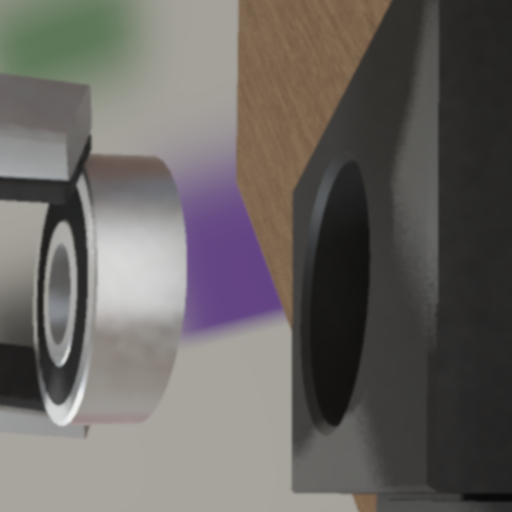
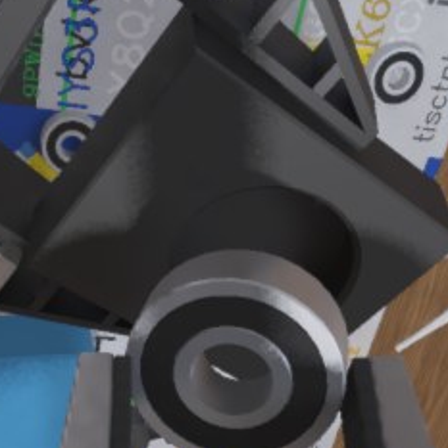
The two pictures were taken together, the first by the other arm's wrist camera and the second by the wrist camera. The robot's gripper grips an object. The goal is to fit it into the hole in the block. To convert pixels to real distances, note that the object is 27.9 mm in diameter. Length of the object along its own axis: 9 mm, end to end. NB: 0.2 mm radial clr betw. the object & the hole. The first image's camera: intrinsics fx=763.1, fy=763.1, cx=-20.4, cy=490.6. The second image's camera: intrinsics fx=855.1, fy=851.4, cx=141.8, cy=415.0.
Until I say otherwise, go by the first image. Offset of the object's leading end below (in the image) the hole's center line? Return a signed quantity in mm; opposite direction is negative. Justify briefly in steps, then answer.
Leading end at (135, 295), hole at (329, 299)
Gap along the axis ≈ 21.0 mm
Pushed straight in, it lands at (344, 286)
Its miss has a component of 12.5 px up in the image
Scale that way ≈ 9.68 px/mm
Offset = 12.5 / 9.68 = 1.3 mm
So: -1.3
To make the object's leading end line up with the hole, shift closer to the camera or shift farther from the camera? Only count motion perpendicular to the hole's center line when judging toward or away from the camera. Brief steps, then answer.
The first image: leading end at (135, 295), hole at (329, 299)
The second image: leading end at (241, 346), hole at (261, 271)
Let g be the gap along the axis, d the offset away from the first image's camera, and s the offset downward in the first image
s ≈ -1.3 mm
In the first image it looks 19.1 mm out along the axis: 0.98 g + 0.22 d = 19.1
In the second image it looks 9.3 mm out along the axis: 0.63 g + 0.69 d - 0.36 s = 9.3
Solving: g = 20.9 mm, d = -6.3 mm
So: farther
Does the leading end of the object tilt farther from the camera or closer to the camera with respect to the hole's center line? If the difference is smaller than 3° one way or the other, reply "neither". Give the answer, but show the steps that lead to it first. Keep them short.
If it were straight, the object would be seen about 90° from end-on
It's seen about 71° from end-on
Its tail end leans 90 - 71 = 19° closer to the camera, so its leading end points farther from the camera
So: farther
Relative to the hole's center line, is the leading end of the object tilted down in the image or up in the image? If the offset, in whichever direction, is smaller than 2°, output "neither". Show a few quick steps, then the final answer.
Leading end at (135, 295)
10 mm back along its center line: (45, 294)
If it were straight, that would be at (43, 299)
The difference has a component of 4.7 px up in the image
At about 9.48 px/mm, that's 4.7 / 9.48 = 0.5 mm
Its tail end leans asin(0.5 / 10) = 3° that way, so its leading end points down in the image
So: down
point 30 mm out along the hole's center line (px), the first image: (58, 310)
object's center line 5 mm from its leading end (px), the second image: (235, 366)
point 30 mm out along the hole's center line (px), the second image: (283, 416)
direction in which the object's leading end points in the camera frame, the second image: [0.24, -0.56, 0.79]
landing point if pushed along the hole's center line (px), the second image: (229, 250)
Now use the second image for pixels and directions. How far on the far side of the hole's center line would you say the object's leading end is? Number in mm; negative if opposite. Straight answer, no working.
-4.9
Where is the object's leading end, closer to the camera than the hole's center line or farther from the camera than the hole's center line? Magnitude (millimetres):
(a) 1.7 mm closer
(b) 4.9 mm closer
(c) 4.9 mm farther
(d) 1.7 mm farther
b
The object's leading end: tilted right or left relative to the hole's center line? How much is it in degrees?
right, 11°
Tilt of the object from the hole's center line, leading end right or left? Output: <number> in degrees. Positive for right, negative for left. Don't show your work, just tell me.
11
